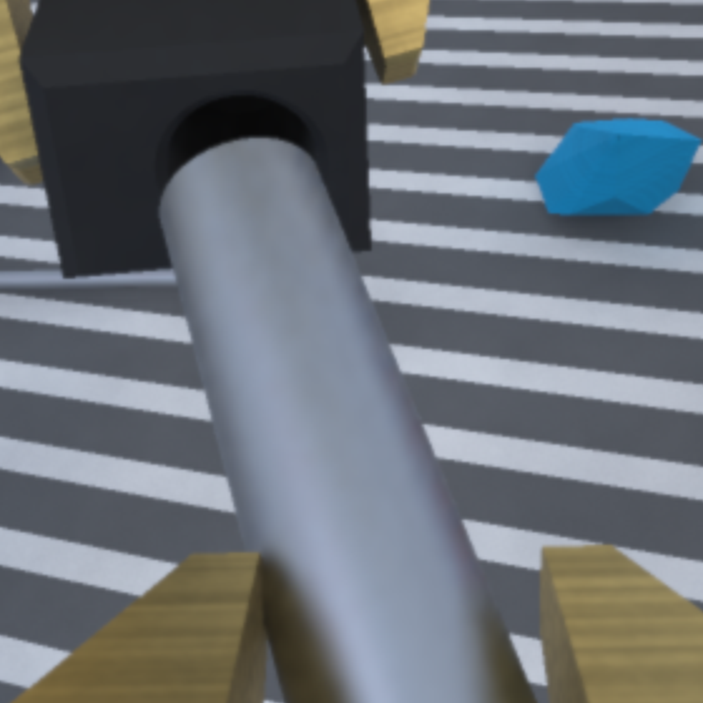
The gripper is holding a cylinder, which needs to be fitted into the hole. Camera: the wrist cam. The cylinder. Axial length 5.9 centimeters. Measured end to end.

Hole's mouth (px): [242, 166]
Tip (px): [241, 199]
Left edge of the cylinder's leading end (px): [159, 215]
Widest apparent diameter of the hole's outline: 152 px
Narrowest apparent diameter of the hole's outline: 128 px
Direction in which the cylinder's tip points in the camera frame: [-0.30, -0.64, 0.70]
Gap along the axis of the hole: 10.0 mm
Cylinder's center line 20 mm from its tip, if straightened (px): [245, 351]
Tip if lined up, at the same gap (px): [244, 225]

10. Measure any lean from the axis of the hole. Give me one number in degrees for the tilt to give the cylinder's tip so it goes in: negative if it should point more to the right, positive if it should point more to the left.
-12°

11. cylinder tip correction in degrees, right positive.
12

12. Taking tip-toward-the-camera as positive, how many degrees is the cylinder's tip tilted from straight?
13 degrees

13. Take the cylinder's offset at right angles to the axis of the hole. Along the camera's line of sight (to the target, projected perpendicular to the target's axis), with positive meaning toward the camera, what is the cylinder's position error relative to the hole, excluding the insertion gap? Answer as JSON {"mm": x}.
{"mm": 2.9}
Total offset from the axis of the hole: 2.9 mm
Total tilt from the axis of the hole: 18 degrees
